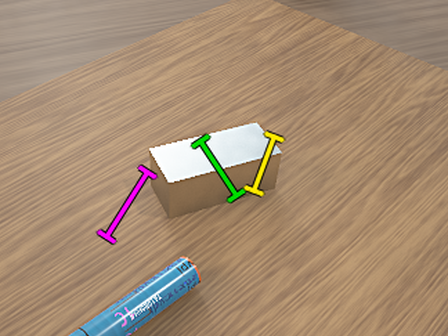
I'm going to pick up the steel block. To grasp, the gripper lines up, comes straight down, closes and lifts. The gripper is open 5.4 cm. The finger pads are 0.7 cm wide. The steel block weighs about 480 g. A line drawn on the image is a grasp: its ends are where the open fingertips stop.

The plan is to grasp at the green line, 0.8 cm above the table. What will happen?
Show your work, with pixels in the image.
Open fingertips: (200, 141) and (236, 195)
Way in: clear.
The fingers overlap it by 2.1 cm from their tips.
Width at the pads: 3.0 cm
Once gripped, the pads press on it head-on.
Weight: about 480 g
Center of mass: (214, 169), 0.6 cm horizontally from the middle of where it's gripped
The pads can hold that.
Answer: It's held firmly, and lifts cleanly.
